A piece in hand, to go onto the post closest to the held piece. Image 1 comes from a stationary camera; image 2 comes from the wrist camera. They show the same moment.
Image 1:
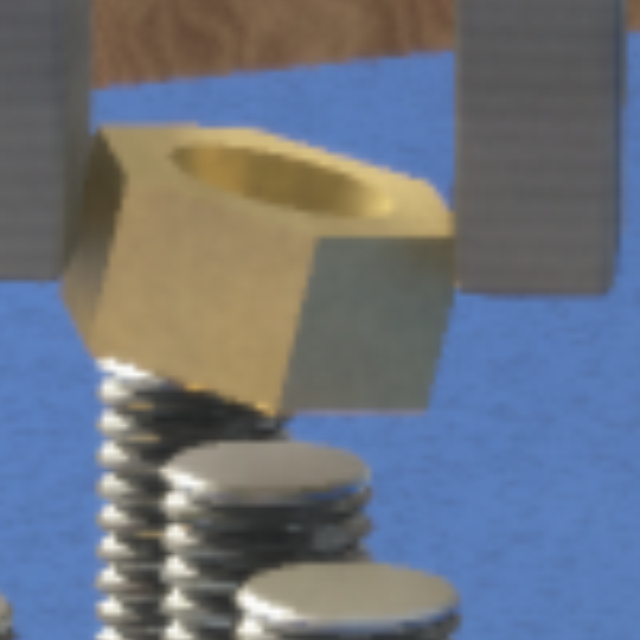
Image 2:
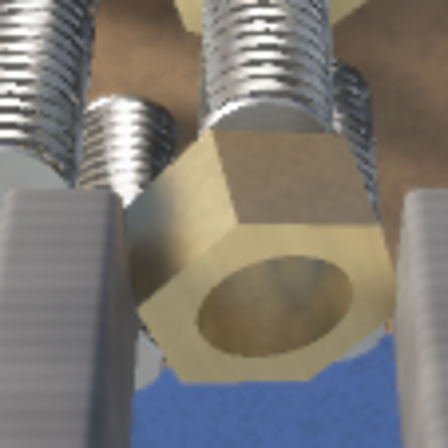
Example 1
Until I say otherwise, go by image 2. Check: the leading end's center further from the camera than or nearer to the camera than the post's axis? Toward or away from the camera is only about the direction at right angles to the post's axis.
further
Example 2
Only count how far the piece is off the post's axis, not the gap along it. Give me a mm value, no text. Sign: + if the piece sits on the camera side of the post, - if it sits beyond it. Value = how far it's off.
-1.2
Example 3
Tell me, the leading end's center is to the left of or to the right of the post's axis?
left
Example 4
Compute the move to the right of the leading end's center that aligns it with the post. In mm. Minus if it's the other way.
1.5
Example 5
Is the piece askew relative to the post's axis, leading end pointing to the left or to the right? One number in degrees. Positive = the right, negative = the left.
-12
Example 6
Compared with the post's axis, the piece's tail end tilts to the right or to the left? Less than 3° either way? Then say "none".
right
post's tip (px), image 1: [268, 464]
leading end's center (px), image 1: [240, 356]
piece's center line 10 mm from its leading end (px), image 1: [280, 183]
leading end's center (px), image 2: [248, 214]
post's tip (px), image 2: [266, 149]
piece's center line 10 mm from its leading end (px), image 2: [275, 306]
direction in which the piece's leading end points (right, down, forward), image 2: [-0.24, -0.77, 0.59]
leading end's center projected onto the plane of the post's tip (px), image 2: [249, 159]
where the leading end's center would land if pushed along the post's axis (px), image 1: [239, 468]
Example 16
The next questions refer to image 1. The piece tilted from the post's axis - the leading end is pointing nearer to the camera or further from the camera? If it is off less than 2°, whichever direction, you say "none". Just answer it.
none
